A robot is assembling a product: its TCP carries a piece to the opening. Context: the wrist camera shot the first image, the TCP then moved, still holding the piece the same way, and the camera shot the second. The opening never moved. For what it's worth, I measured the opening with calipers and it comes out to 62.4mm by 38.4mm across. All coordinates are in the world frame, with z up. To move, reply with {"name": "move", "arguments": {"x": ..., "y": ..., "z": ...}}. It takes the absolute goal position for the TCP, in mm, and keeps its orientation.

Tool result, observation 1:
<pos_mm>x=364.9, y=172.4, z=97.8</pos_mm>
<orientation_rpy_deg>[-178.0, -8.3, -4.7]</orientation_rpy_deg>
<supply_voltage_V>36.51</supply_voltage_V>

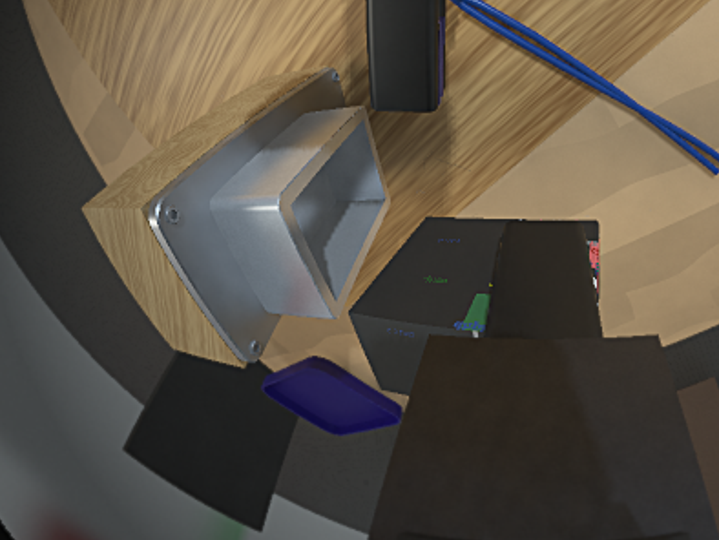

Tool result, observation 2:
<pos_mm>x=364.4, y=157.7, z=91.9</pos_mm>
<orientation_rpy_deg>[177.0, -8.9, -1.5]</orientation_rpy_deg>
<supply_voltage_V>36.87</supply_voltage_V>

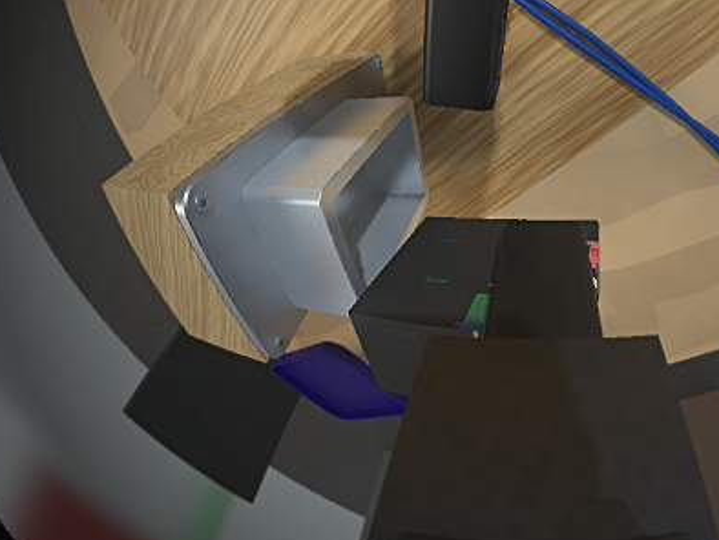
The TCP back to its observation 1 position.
{"name": "move", "arguments": {"x": 364.9, "y": 172.4, "z": 97.8}}
